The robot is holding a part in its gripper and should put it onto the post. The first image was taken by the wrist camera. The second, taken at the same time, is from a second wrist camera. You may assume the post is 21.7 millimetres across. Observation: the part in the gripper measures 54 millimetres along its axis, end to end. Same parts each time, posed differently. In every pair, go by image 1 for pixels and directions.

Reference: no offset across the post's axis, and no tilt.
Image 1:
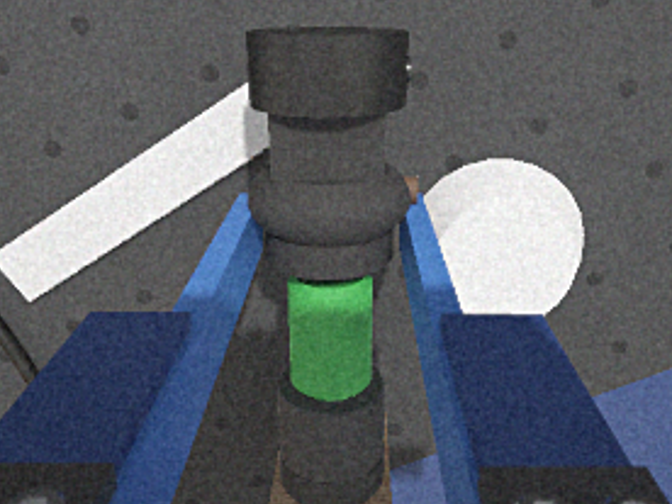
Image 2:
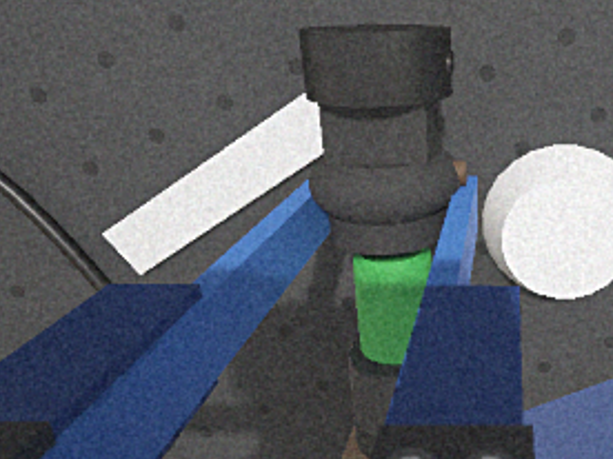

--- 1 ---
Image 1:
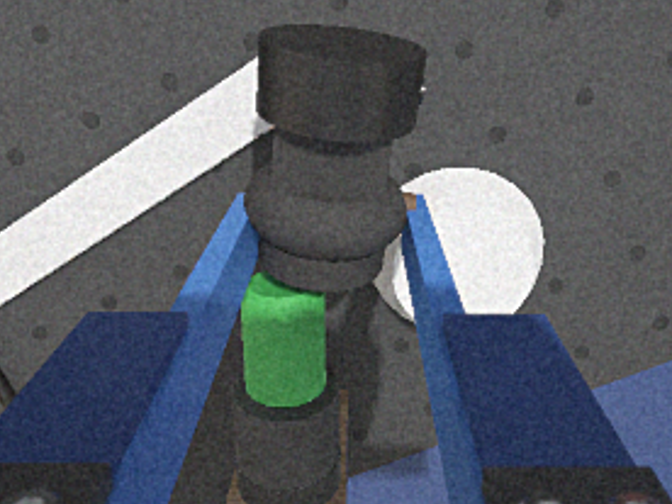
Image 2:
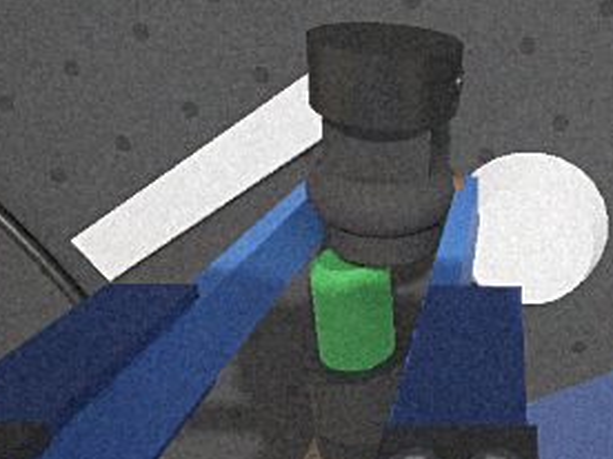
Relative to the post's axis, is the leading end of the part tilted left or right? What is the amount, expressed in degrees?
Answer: 6° left

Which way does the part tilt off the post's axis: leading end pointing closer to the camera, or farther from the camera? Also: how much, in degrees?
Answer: 8° farther
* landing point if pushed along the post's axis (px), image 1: (321, 281)
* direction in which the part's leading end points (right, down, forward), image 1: [-0.11, 0.89, 0.43]

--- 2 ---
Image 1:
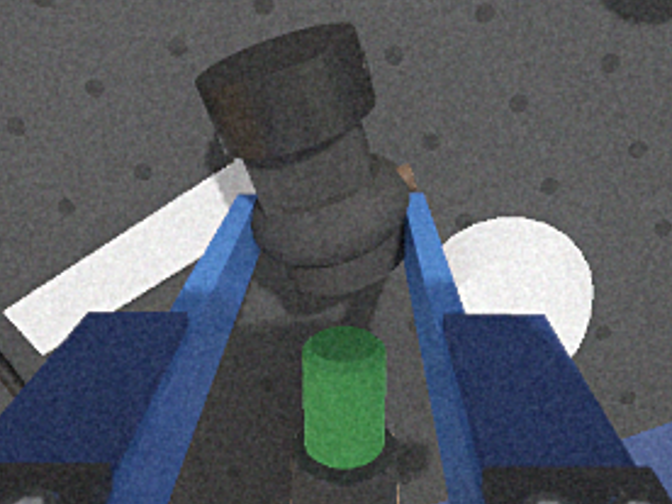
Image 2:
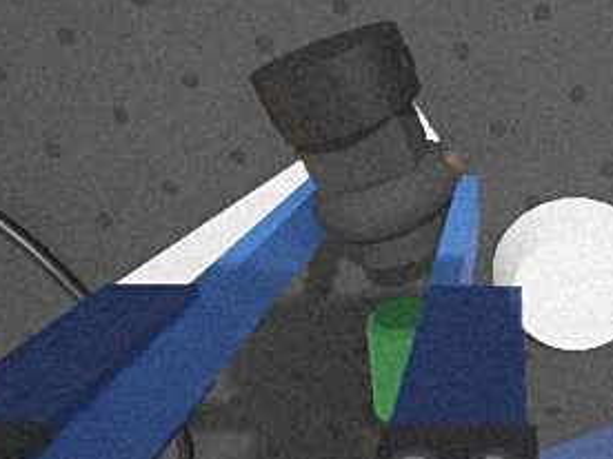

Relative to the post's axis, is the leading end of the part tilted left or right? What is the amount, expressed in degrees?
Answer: 17° right

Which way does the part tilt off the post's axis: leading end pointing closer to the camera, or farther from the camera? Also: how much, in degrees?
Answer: 9° farther
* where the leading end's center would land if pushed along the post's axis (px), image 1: (348, 332)
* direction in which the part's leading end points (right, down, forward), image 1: [0.30, 0.85, 0.44]

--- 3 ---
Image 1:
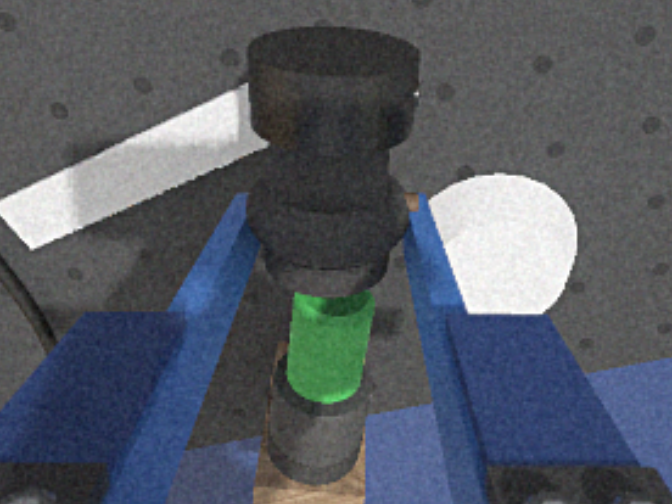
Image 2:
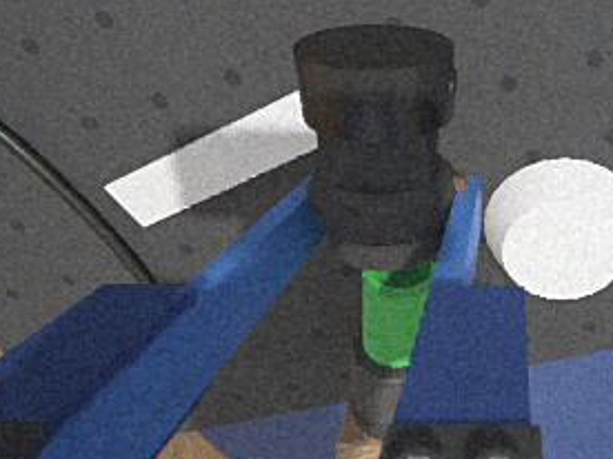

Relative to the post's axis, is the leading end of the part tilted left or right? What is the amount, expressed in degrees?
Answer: 4° right

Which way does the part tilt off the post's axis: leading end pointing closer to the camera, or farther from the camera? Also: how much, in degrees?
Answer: 1° closer
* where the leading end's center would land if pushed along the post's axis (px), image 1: (322, 293)
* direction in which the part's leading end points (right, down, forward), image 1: [-0.04, 0.86, 0.51]

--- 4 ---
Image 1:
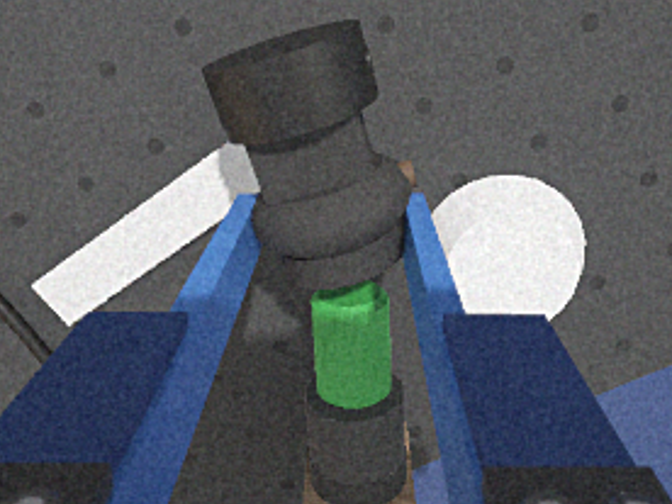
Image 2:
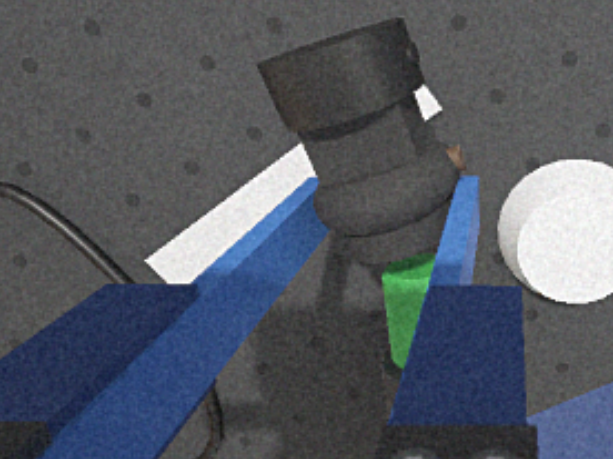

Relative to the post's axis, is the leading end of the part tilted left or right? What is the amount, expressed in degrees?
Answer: 13° right

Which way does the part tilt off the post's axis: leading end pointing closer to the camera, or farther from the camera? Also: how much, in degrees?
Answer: 4° farther
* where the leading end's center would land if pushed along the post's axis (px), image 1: (350, 309)
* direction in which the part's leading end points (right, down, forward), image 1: [0.28, 0.89, 0.37]
